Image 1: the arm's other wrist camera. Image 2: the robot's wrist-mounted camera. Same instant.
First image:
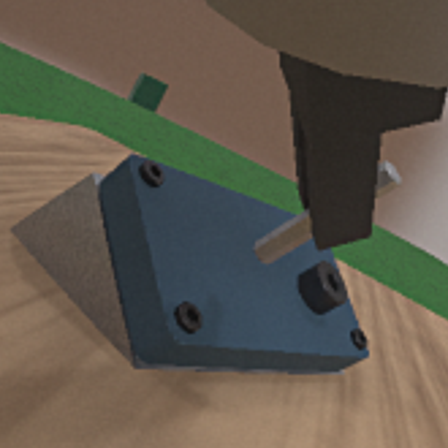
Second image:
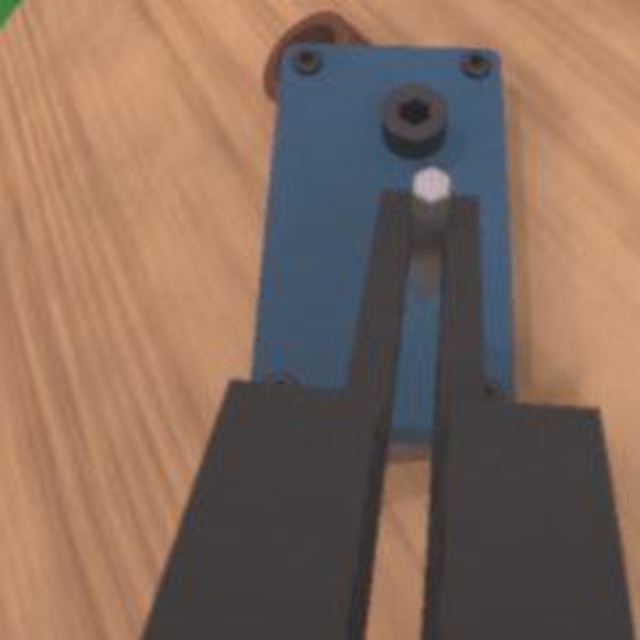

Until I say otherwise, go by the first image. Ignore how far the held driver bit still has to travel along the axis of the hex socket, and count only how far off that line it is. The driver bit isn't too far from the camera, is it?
No, it isn't.
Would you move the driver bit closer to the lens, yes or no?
No
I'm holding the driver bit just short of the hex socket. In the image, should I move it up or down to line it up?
down
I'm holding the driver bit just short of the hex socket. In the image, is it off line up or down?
up
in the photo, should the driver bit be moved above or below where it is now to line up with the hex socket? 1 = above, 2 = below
2
